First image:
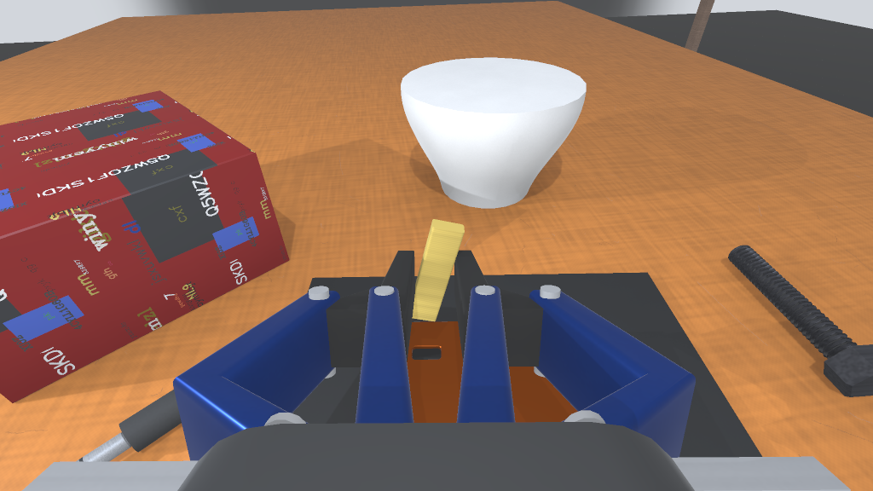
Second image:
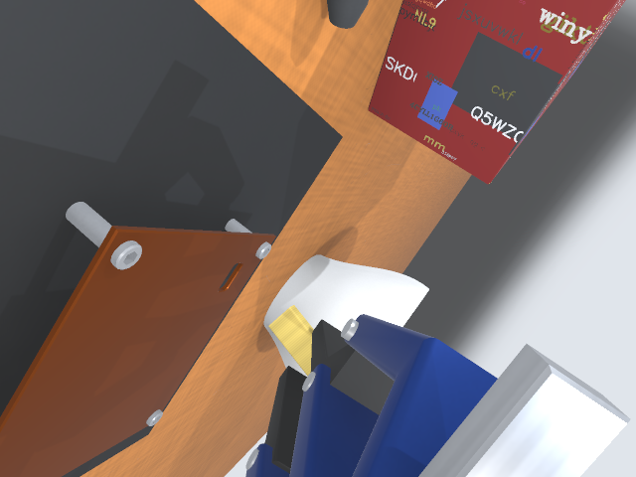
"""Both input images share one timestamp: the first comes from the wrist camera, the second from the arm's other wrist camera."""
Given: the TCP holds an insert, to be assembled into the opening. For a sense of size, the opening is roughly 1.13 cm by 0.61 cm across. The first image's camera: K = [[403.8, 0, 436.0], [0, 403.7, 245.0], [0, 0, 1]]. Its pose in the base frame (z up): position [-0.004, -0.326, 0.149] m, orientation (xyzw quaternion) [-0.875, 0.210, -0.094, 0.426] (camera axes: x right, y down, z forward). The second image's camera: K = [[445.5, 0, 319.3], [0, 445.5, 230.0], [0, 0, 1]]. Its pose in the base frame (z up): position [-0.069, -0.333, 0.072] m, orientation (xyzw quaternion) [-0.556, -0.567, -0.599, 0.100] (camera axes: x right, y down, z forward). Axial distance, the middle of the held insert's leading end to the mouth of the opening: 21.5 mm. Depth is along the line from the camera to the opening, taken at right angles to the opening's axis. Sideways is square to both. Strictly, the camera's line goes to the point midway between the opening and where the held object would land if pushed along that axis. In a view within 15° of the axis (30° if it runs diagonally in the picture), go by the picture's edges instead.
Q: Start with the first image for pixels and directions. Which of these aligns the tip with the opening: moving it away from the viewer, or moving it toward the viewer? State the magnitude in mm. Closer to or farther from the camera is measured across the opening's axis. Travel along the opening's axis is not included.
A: 0 mm
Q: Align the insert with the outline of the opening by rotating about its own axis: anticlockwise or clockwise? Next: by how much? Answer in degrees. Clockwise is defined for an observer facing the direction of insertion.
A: 0°
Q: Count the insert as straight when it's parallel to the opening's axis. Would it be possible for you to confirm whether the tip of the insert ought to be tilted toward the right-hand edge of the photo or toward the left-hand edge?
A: It ought to be tilted toward the right-hand edge.
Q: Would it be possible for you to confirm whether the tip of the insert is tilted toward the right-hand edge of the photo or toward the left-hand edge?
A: It is tilted toward the left-hand edge.
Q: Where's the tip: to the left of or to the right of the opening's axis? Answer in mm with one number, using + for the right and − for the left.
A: -1
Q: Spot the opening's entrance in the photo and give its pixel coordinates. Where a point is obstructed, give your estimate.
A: (426,352)
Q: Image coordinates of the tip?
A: (422,314)
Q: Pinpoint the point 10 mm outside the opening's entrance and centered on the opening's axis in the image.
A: (425,335)
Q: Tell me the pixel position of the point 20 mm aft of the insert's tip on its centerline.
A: (434,272)
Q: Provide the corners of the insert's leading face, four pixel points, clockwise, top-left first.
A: (408,307), (435,312), (435,321), (408,317)
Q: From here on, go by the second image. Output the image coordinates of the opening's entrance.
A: (230,277)
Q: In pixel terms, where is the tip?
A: (281,315)
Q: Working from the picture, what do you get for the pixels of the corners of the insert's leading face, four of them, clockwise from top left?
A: (267,326), (289,307), (294,304), (273,323)
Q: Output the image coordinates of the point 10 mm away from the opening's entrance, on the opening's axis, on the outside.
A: (253,295)
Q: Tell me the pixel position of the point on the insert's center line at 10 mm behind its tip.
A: (301,340)
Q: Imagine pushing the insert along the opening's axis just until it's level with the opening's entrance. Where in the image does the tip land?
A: (232,275)
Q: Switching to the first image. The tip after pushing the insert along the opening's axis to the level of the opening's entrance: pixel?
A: (424,352)
